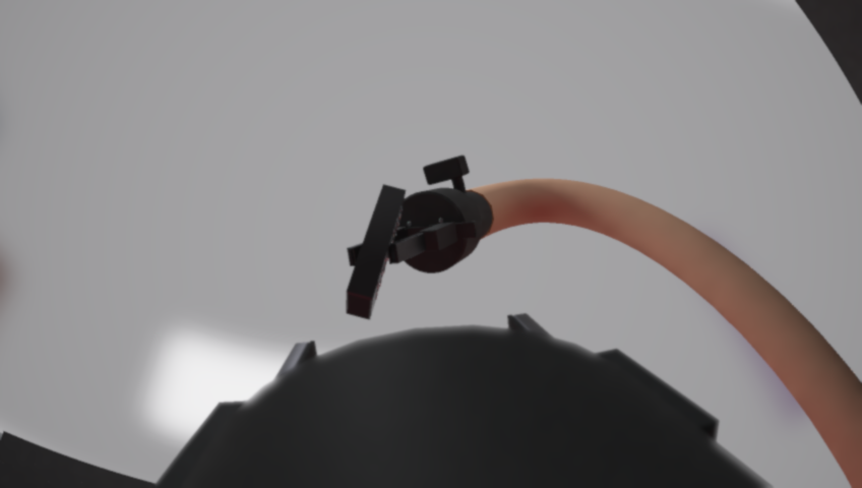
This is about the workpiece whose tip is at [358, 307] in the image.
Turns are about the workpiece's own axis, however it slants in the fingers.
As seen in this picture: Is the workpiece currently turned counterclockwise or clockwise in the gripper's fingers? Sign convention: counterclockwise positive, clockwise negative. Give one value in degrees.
-31

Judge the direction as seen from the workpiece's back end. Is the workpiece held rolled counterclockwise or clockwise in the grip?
counterclockwise

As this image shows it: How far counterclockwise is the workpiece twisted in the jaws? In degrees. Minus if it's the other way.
-31

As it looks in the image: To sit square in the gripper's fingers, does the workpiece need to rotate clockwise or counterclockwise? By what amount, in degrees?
counterclockwise, 31°
